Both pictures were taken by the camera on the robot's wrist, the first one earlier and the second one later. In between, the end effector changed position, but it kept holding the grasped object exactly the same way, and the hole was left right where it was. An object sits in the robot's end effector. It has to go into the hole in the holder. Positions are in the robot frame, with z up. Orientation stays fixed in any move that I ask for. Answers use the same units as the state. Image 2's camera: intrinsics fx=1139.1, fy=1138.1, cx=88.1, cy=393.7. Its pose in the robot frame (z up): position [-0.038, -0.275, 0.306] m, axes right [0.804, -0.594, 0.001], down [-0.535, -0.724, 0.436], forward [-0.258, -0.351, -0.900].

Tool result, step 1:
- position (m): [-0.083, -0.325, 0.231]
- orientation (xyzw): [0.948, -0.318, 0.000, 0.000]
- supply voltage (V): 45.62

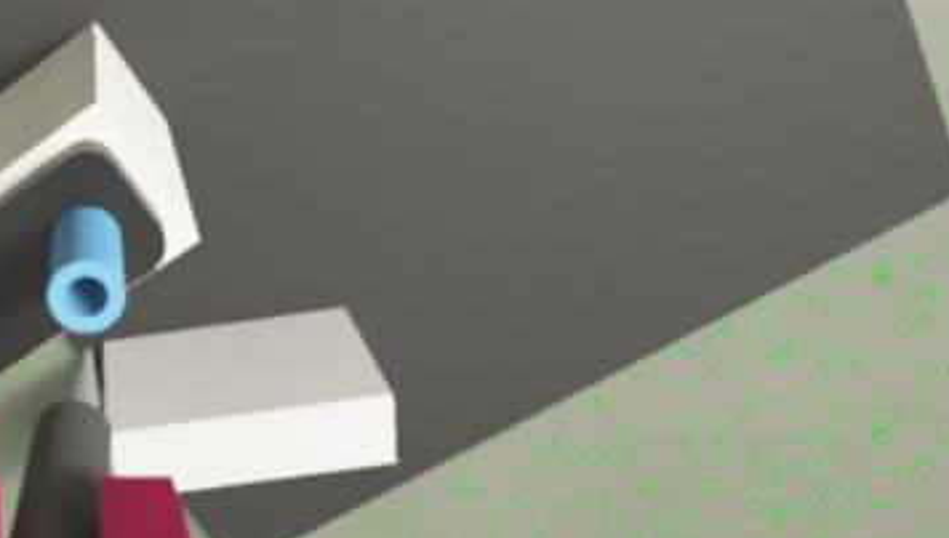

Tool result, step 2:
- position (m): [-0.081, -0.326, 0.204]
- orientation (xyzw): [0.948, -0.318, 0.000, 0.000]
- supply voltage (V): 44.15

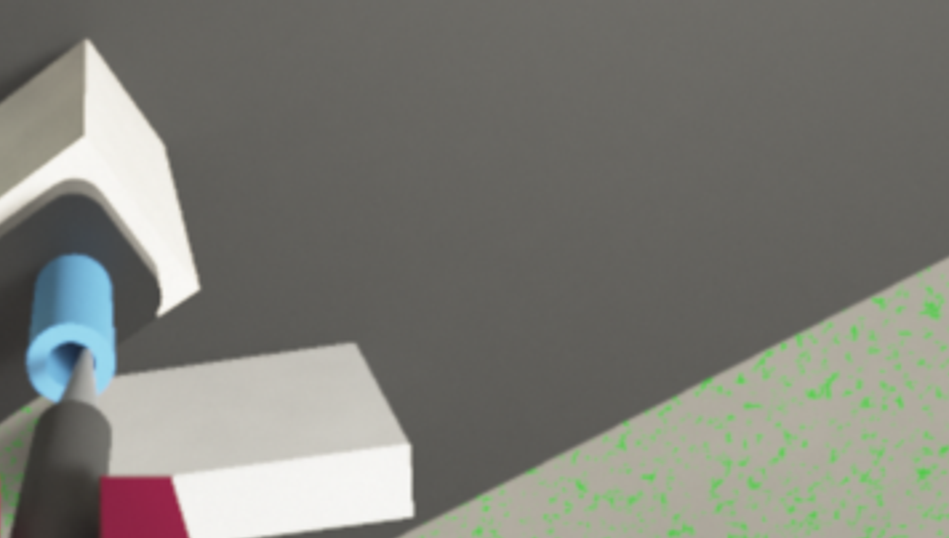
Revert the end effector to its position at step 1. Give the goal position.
[-0.083, -0.325, 0.231]
